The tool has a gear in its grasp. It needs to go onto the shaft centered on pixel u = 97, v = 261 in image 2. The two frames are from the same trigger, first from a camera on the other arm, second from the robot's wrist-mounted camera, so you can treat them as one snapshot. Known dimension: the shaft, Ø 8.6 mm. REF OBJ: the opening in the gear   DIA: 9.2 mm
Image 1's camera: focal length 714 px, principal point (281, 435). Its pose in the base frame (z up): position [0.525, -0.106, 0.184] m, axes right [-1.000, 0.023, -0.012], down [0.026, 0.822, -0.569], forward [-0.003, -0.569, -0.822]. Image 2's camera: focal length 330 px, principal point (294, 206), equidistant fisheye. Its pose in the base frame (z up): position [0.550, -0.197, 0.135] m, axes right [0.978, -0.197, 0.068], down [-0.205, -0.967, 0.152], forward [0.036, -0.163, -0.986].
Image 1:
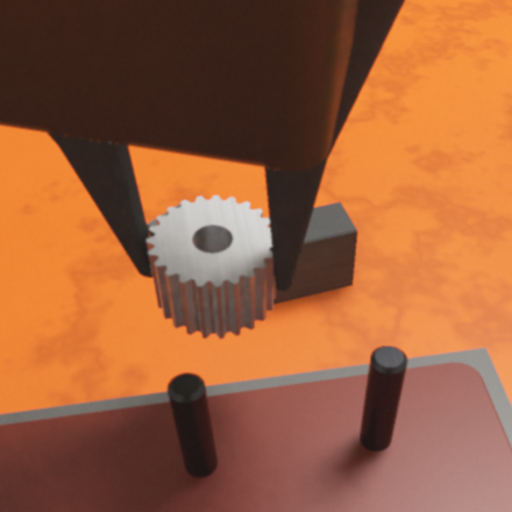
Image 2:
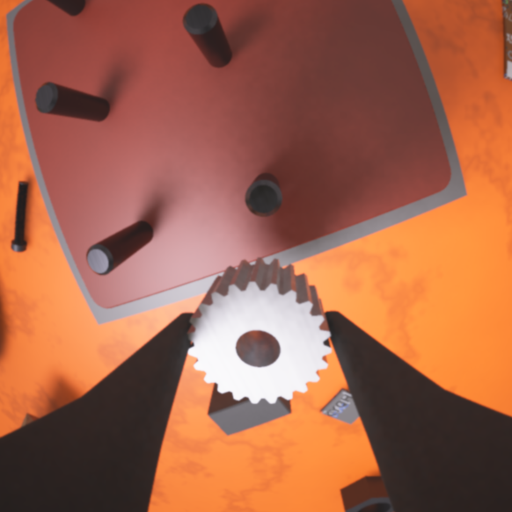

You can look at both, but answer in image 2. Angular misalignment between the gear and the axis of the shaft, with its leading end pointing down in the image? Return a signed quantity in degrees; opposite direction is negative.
2
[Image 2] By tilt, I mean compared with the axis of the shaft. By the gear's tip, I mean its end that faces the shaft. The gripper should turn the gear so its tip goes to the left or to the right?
So the tip goes to the left.
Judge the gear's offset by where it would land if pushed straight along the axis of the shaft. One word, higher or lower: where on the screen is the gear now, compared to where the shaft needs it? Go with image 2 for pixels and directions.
lower
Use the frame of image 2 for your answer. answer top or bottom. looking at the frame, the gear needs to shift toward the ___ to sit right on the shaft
top
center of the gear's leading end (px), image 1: (216, 292)
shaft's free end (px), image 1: (389, 356)
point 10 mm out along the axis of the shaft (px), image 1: (394, 325)
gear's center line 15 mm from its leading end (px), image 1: (213, 246)
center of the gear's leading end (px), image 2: (263, 313)
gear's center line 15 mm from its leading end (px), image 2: (258, 344)
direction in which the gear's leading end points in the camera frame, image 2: [-0.02, -0.12, 0.99]
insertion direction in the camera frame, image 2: [-0.07, -0.15, 0.99]
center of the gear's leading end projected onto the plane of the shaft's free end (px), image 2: (263, 311)
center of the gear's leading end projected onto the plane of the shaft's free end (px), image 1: (216, 295)
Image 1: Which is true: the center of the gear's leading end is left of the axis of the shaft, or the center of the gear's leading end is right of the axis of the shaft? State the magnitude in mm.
left, 41 mm
